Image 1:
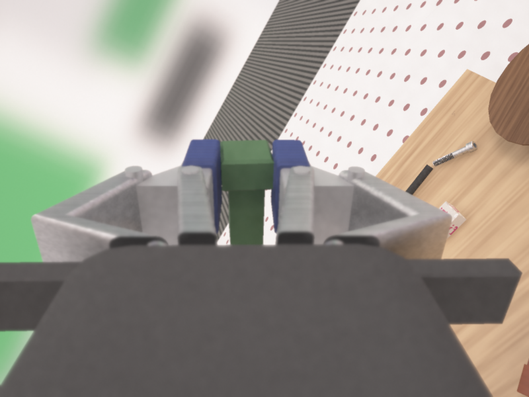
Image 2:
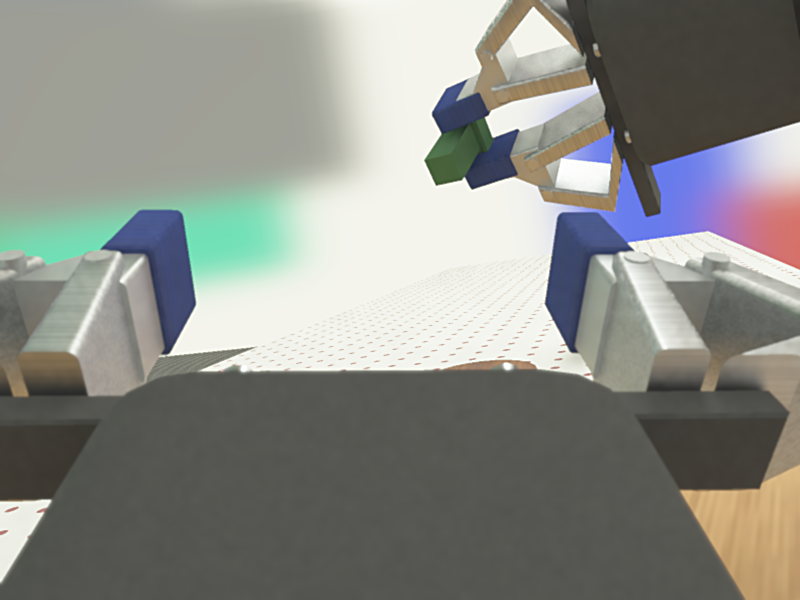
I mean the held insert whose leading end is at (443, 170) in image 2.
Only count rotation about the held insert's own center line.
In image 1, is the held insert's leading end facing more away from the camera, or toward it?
away
